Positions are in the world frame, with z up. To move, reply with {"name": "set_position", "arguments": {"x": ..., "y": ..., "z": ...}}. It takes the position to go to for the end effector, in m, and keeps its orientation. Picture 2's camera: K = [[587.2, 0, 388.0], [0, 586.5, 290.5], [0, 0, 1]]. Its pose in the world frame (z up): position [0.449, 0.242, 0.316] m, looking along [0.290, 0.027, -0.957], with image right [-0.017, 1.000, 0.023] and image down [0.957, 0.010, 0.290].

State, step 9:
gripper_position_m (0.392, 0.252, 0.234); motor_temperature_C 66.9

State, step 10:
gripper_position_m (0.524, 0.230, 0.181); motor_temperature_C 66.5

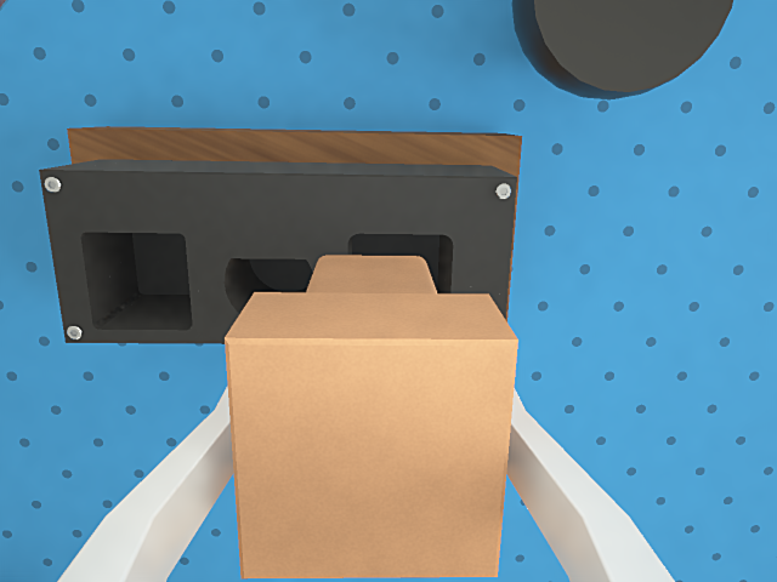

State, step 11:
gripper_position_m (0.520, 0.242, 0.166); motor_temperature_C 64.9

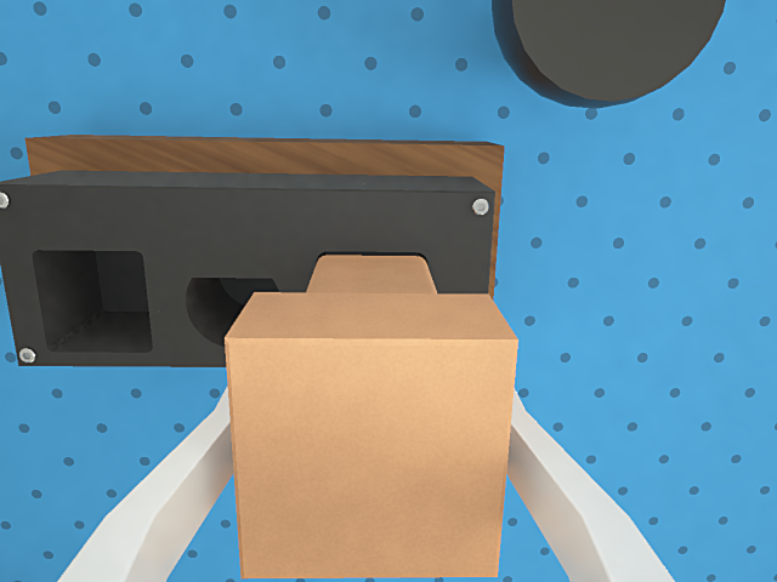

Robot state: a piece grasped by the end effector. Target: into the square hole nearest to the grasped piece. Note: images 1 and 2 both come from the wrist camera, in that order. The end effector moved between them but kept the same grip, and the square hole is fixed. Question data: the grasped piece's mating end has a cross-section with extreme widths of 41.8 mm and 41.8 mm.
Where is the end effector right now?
(0.520, 0.242, 0.166)
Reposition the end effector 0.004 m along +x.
{"name": "set_position", "arguments": {"x": 0.524, "y": 0.242, "z": 0.166}}
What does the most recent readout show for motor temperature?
64.9 C
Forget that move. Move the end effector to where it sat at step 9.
{"name": "set_position", "arguments": {"x": 0.392, "y": 0.252, "z": 0.234}}
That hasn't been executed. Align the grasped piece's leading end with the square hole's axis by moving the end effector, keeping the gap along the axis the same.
{"name": "set_position", "arguments": {"x": 0.520, "y": 0.242, "z": 0.166}}
